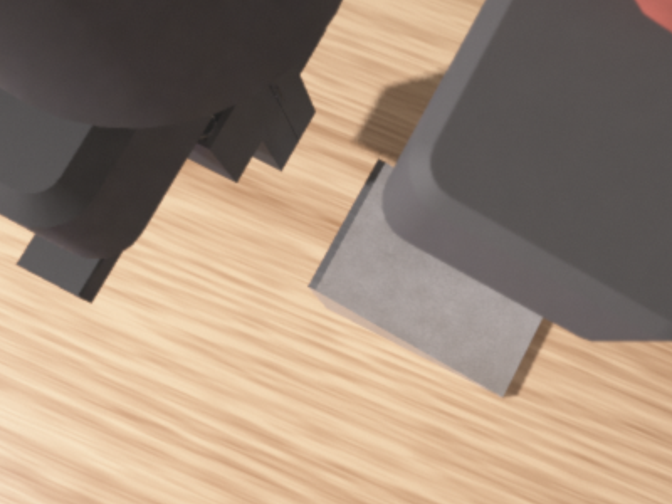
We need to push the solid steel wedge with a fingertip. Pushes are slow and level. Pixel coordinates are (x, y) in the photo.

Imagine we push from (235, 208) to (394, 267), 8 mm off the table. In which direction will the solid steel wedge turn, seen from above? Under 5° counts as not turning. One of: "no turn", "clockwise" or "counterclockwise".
no turn
